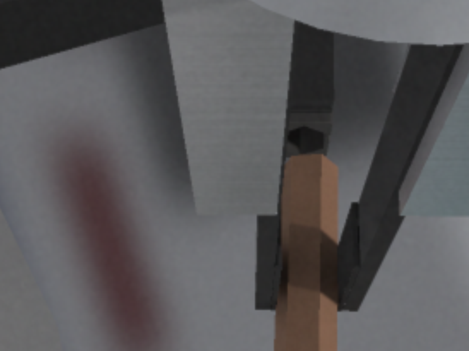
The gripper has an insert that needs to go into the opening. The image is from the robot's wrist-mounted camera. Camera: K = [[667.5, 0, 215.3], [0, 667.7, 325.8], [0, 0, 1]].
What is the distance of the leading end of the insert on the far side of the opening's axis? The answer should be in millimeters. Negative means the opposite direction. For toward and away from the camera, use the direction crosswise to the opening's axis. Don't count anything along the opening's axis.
-22.2
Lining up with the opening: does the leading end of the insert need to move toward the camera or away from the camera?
Away
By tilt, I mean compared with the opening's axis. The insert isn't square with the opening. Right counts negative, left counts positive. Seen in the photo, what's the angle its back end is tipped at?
2°
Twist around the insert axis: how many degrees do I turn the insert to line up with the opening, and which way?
20°, counterclockwise
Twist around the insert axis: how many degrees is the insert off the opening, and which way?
20°, clockwise
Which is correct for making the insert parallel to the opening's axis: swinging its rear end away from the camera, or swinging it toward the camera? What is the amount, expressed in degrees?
Away, 1°
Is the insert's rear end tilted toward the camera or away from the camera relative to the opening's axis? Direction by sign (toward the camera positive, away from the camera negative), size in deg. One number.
1
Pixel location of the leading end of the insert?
(308, 168)
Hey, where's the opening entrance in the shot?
(302, 141)
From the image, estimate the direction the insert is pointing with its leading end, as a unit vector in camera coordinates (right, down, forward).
[0.06, -0.94, 0.32]
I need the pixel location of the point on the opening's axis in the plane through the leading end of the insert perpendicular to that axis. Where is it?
(302, 205)
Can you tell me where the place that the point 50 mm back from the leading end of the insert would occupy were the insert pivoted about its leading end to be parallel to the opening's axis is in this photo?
(310, 332)
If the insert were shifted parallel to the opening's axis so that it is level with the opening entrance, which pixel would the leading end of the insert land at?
(308, 99)
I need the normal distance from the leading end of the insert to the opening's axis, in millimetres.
22.3 mm
